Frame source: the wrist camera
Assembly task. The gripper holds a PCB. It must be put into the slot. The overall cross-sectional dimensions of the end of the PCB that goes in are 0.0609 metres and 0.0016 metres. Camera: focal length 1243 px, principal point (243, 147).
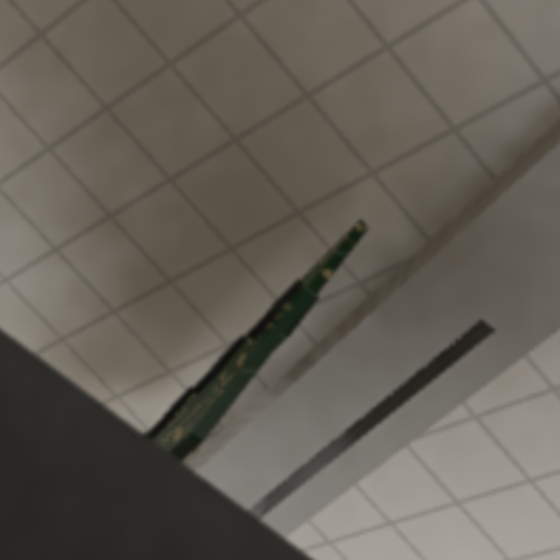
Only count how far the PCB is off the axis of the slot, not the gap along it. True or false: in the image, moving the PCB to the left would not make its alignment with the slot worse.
False

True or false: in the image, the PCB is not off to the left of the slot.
False

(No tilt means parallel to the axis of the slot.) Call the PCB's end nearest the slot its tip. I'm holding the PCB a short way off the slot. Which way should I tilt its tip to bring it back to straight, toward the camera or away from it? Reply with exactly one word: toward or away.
toward

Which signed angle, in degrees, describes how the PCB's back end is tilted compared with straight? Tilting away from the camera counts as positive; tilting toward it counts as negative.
-1.9°

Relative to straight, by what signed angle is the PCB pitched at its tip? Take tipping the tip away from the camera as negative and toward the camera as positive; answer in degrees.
-1.9°

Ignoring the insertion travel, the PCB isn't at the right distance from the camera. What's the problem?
It's too close to the camera.

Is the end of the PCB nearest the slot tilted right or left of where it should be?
right

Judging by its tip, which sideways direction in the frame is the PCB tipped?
Right
